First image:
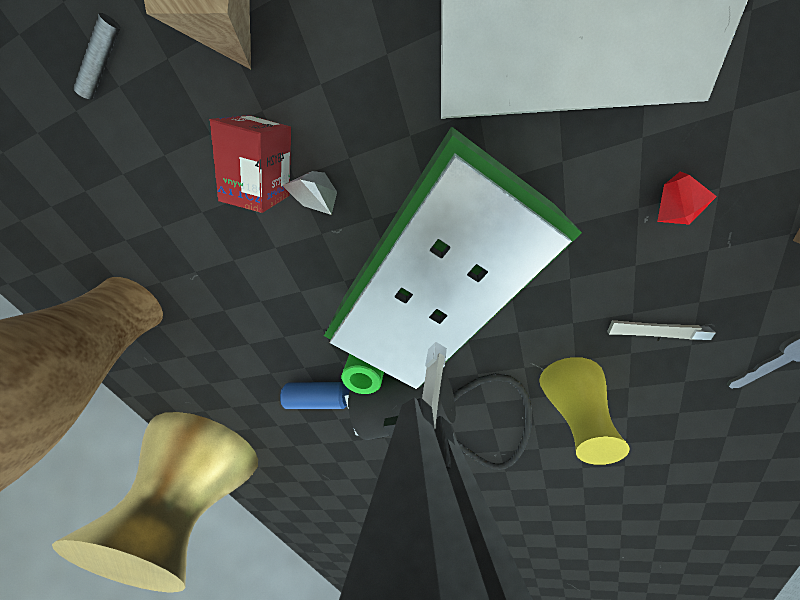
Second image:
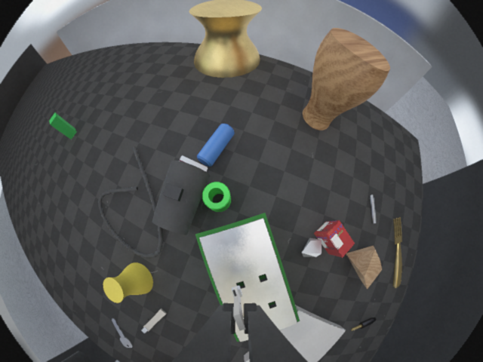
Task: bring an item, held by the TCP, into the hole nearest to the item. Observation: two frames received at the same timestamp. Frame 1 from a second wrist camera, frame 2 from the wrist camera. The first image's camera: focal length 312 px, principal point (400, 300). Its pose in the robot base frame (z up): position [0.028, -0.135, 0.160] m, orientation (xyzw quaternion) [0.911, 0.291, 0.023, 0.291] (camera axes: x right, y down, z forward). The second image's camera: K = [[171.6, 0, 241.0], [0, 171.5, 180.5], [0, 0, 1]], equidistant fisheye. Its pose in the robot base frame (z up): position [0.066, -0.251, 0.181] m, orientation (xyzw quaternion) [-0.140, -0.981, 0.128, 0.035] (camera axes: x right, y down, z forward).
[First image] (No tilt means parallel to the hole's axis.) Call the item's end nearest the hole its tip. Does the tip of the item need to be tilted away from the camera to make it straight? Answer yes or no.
yes
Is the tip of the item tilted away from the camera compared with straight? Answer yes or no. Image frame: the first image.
no
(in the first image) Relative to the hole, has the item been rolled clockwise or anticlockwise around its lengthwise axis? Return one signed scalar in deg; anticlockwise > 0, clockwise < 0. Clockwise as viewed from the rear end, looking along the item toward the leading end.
-1
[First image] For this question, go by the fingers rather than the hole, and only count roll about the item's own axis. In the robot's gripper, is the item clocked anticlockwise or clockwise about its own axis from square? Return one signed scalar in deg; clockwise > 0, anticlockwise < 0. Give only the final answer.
-17
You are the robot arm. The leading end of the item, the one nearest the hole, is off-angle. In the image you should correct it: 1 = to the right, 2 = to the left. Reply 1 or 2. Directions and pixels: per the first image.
2
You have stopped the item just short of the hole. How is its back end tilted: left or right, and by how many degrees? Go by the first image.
Left, 4°
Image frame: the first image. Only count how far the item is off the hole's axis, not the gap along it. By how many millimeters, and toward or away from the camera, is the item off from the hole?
4.1 mm away from the camera.
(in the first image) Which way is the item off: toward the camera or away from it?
Away from the camera, 4.1 mm.
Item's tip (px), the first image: (437, 348)
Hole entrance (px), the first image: (438, 316)
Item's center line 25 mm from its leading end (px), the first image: (430, 398)
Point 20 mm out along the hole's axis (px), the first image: (436, 346)
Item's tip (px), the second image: (236, 290)
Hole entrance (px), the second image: (240, 285)
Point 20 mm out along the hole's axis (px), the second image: (241, 294)
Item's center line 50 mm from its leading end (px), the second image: (239, 320)
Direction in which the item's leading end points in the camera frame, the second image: [-0.05, 0.33, 0.94]
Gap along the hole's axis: 16.9 mm
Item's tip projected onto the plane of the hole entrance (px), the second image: (236, 282)
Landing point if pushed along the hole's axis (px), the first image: (438, 323)
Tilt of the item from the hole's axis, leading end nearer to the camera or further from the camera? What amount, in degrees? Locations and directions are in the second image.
Further, 4°
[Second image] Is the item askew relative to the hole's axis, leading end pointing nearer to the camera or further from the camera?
Further
